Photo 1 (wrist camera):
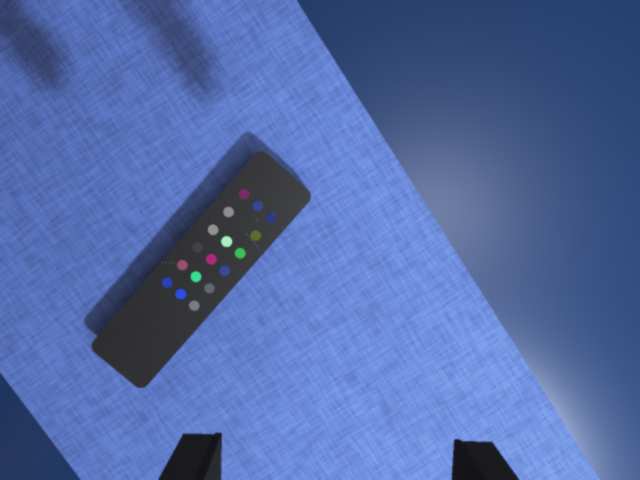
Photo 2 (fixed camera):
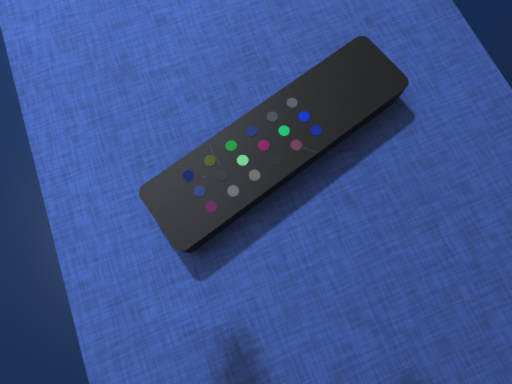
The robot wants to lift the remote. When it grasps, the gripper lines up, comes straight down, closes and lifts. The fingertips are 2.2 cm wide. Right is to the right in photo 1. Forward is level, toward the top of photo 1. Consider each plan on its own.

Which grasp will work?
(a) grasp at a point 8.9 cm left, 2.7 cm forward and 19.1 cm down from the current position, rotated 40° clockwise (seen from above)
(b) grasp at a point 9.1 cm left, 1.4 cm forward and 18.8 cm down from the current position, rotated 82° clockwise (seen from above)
(a)

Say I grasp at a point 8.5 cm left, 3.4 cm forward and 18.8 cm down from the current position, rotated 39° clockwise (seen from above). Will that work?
Yes

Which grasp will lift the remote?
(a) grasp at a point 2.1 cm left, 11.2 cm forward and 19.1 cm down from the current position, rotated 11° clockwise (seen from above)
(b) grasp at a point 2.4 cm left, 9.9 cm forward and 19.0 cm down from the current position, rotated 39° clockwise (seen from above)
(b)

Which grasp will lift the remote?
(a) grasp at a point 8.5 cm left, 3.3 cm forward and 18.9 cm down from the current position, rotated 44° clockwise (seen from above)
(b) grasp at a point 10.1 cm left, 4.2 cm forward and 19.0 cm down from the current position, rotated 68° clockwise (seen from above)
(a)

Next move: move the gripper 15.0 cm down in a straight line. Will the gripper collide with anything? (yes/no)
no

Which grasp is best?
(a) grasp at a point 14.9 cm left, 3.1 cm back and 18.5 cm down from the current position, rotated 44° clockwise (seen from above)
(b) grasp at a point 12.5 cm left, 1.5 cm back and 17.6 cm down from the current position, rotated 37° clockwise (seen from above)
(a)

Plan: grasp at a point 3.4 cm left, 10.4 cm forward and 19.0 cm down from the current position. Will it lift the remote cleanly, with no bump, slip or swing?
No

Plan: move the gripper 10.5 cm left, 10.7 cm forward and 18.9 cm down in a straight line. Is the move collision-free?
No

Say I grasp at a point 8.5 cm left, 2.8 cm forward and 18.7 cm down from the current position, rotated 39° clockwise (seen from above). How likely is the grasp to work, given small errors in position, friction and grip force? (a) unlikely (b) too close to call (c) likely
c

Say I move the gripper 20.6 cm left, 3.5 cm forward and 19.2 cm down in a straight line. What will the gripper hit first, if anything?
Nothing
